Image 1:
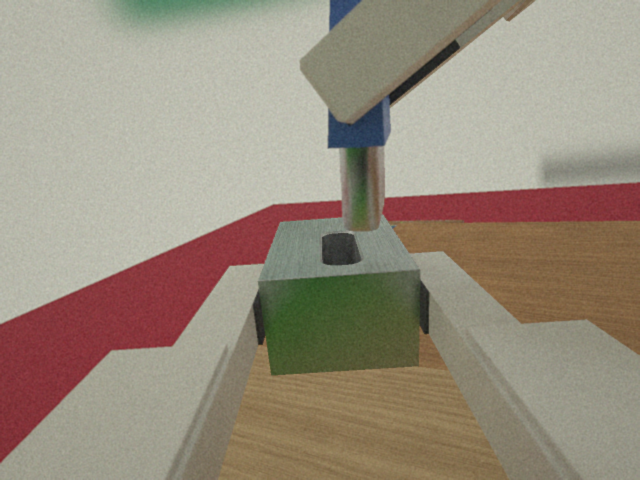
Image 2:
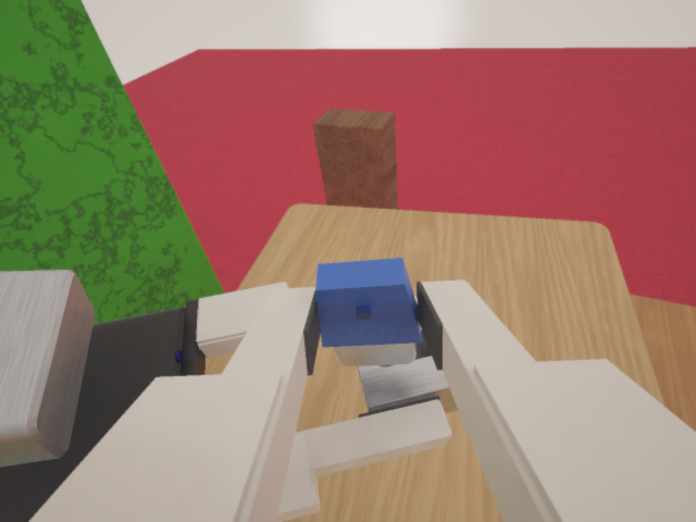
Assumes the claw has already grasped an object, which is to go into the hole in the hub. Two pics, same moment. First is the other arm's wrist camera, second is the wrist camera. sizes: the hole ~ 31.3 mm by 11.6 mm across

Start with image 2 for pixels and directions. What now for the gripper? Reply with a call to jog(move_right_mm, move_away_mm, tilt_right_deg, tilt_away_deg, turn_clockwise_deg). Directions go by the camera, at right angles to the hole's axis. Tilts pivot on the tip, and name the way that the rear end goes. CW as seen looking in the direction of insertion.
jog(13.0, 10.9, 3, 1, -13)
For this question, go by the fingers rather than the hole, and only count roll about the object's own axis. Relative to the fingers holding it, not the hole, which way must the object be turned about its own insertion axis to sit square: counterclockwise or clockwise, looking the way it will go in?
Counterclockwise
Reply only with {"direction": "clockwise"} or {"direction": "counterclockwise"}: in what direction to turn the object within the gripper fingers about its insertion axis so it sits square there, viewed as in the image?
{"direction": "counterclockwise"}
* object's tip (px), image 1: (366, 213)
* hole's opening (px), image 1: (339, 245)
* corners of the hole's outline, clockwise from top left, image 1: (321, 232), (353, 230), (363, 262), (322, 265)
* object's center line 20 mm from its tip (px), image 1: (363, 137)
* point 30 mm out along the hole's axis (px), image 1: (333, 150)
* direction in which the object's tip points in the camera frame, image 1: [0.07, 0.93, 0.36]
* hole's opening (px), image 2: (410, 345)
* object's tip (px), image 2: (376, 354)
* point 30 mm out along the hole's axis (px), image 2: (412, 305)
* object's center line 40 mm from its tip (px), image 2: (363, 293)
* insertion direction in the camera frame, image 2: [0.10, 0.63, 0.77]
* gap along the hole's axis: 14 mm
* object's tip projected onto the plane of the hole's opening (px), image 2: (378, 370)
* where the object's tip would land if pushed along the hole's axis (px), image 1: (367, 262)
